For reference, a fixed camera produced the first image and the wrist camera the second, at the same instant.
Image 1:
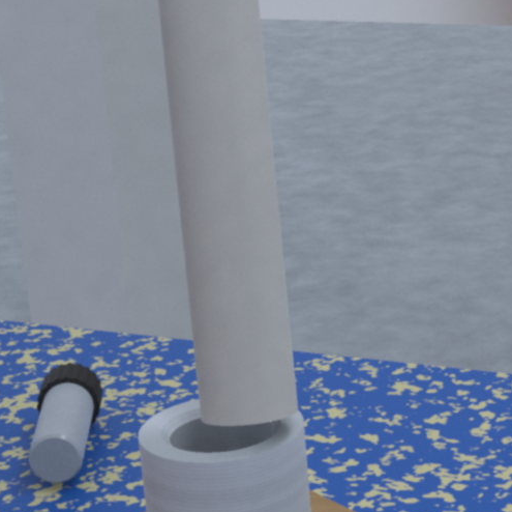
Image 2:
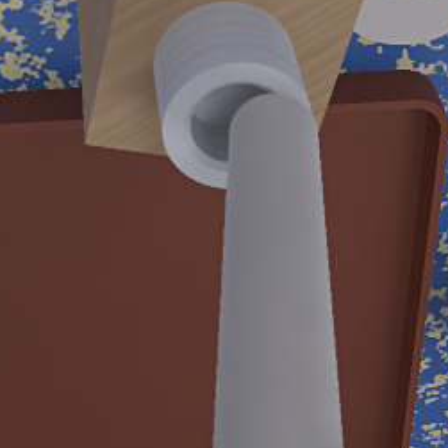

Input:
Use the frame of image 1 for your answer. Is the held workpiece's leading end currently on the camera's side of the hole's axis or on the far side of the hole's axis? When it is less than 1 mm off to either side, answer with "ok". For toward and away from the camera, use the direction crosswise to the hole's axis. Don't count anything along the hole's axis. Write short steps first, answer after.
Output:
Image 1: tip at [249, 414], hole at [221, 427]
Image 2: tip at [273, 133], hole at [237, 127]
Let g be the gap along the axis, d the offset away from image 1's camera, and s the offset to the right in image 1
s ≈ 4.4 mm
In image 1 it looks 1.5 mm out along the axis: 0.92 g + 0.4 d = 1.5
In image 2 it looks 2.2 mm out along the axis: 0.57 g - 0.7 d - 0.43 s = 2.2
Solving: g = 3.1 mm, d = -3.3 mm
=> camera's side
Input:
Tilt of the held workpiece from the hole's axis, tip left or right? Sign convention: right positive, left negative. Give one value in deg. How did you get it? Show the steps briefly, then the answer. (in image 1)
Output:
Tip at [249, 414]
50 mm back along its center line: [216, 78]
If it were straight, that would be at [220, 86]
The difference has a component of 2.9 px left
At about 7.01 px/mm, that's 2.9 / 7.01 = 0.4 mm
Its tail end leans asin(0.4 / 50) = 0° that way
=> 0
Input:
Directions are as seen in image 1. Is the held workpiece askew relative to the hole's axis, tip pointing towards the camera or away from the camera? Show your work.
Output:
If it were straight, the held workpiece would be seen about 67° from end-on
It's seen about 78° from end-on
Its tail end leans 78 - 67 = 11° away from the camera, so its tip points towards the camera
=> towards
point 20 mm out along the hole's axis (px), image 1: [209, 303]
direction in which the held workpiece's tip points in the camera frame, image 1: [0.09, 0.99, 0.13]
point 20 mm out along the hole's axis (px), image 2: [253, 200]
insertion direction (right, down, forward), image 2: [-0.15, -0.62, 0.77]
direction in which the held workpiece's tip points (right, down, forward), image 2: [-0.01, -0.51, 0.86]
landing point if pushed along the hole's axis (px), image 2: [270, 123]
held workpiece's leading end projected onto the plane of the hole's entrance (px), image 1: [251, 433]
